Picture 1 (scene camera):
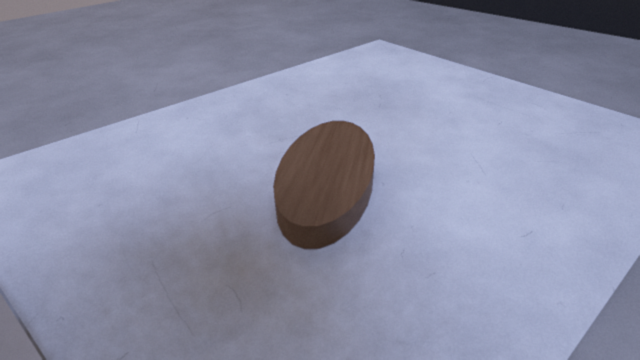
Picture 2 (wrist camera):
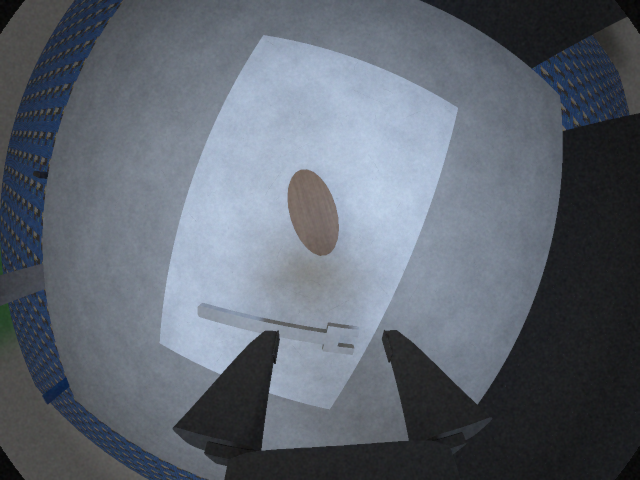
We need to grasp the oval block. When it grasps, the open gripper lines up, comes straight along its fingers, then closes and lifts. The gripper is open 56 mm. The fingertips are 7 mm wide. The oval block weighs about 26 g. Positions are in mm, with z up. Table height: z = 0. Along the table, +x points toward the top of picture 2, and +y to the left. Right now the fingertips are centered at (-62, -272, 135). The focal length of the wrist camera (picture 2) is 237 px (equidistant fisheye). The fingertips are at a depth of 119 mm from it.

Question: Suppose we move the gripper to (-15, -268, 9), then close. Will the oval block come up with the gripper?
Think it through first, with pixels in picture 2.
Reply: Open fingertips: (292, 228) and (348, 229)
Their height above the table: 9 mm
Way in: clear.
The fingers overlap it by 6 mm from their tips.
Width at the pads: 44 mm
Once gripped, the pads press on it about 10° from head-on.
Weight: about 26 g
Center of mass: (313, 212)
The pads can hold that.
Answer: Yes.

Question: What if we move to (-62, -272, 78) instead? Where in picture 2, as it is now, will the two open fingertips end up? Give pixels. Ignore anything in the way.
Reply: (290, 297) and (363, 297)

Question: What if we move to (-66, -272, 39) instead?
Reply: (295, 286) and (355, 287)

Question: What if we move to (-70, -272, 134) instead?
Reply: (280, 345) and (380, 344)

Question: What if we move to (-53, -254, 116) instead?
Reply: (253, 304) and (345, 306)
